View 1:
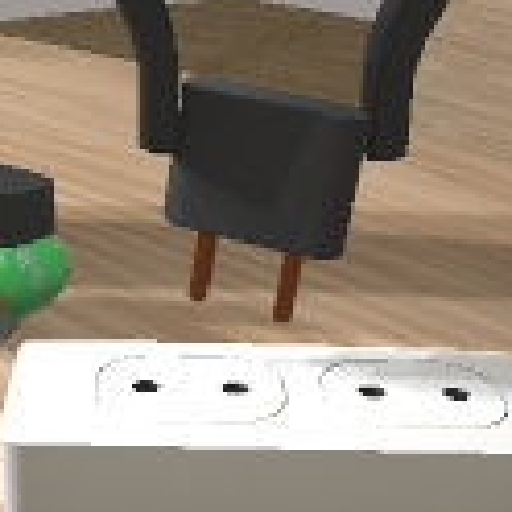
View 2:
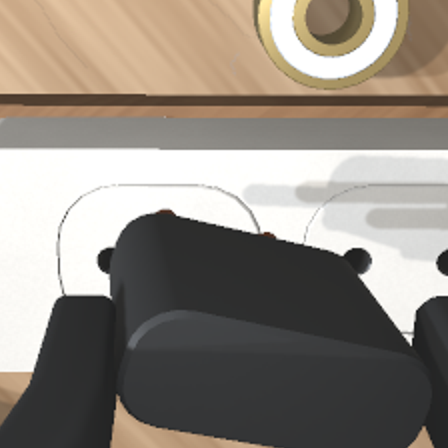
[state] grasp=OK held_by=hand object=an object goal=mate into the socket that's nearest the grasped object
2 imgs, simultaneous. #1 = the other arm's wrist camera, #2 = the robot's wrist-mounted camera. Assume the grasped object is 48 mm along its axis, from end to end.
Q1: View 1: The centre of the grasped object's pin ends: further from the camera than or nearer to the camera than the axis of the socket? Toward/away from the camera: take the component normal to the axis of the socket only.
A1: Further

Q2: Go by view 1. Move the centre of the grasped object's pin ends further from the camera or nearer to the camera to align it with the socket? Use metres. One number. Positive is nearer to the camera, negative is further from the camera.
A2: 0.013

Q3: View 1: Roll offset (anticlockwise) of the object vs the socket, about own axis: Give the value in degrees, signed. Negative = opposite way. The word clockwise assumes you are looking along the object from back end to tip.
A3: -16

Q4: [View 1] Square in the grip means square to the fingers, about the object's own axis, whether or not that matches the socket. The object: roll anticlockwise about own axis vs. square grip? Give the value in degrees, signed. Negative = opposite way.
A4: -16
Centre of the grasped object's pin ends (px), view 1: [238, 309]
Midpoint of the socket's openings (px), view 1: [190, 387]
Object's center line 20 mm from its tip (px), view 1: [255, 222]
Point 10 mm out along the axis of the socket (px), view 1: [192, 344]
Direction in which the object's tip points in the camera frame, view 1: [-0.10, 0.87, 0.48]
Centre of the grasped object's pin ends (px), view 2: [215, 230]
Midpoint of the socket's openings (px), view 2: [159, 261]
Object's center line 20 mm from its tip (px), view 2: [237, 283]
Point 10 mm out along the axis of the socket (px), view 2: [158, 285]
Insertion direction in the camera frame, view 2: [0.01, -0.29, 0.96]
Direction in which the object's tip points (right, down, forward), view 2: [-0.12, -0.28, 0.95]
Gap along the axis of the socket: 0.013 m
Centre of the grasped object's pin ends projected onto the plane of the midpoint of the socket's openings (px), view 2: [213, 203]
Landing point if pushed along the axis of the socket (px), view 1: [235, 363]
